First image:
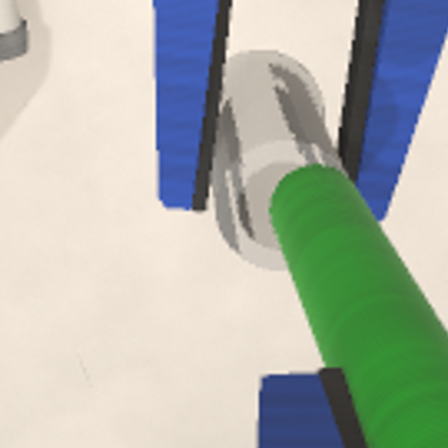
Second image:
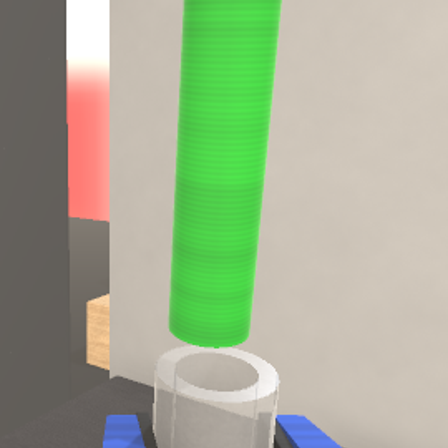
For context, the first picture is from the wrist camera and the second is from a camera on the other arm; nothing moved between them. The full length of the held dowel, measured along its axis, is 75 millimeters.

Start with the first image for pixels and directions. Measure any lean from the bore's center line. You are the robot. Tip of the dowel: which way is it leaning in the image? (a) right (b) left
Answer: b
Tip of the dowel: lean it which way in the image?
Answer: Right
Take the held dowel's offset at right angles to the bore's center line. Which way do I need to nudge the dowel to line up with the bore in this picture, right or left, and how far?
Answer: Left, 3.4 mm
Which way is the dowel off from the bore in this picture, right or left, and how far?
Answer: Right, 3.4 mm
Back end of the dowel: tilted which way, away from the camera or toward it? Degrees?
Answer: Toward the camera, 3.8°
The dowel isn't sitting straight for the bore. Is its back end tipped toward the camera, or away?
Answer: Toward
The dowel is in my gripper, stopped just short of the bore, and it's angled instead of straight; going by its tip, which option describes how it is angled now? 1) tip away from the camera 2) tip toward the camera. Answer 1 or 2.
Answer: 1
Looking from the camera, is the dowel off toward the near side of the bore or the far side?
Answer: Near side
